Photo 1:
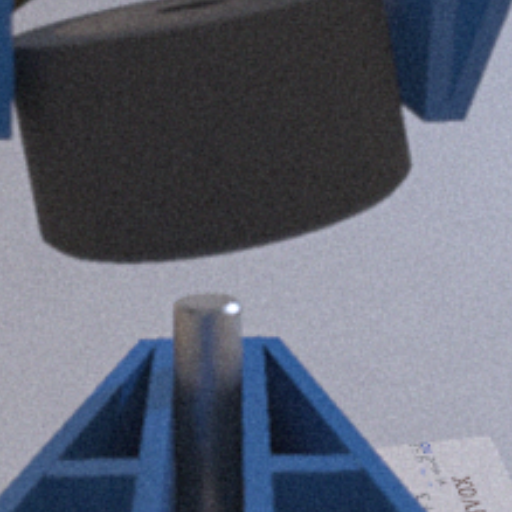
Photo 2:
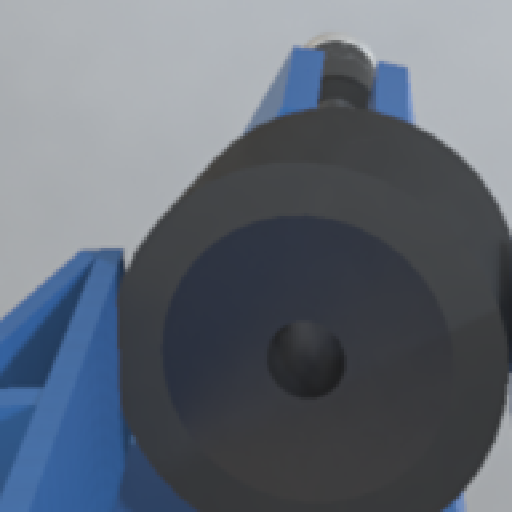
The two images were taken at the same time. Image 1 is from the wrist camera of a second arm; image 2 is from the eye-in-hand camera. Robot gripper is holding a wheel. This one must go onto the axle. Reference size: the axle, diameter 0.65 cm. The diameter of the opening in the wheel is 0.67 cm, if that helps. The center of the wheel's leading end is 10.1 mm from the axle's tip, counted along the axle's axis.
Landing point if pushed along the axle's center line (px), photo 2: (344, 242)
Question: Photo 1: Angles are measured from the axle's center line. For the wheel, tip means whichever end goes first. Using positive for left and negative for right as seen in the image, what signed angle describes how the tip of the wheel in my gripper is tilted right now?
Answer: -10°
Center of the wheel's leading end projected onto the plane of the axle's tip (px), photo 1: (229, 312)
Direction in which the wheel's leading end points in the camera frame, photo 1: [0.18, 0.98, 0.08]
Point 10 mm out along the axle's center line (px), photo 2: (331, 231)
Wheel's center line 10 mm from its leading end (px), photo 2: (324, 319)
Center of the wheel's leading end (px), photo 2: (344, 276)
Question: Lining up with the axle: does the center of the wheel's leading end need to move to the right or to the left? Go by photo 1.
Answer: Left
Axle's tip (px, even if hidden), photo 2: (331, 201)
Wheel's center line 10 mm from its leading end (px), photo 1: (208, 92)
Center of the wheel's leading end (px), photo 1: (228, 200)
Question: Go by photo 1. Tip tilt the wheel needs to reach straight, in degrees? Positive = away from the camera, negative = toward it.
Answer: -4°
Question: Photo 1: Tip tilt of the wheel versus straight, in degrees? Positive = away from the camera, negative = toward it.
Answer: +4°
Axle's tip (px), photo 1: (207, 300)
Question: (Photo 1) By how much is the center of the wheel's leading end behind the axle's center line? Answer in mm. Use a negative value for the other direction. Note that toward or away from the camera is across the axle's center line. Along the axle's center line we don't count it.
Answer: -4.1
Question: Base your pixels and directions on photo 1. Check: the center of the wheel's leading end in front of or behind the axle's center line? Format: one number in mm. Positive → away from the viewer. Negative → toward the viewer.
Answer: -4.1
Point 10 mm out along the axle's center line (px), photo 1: (205, 194)
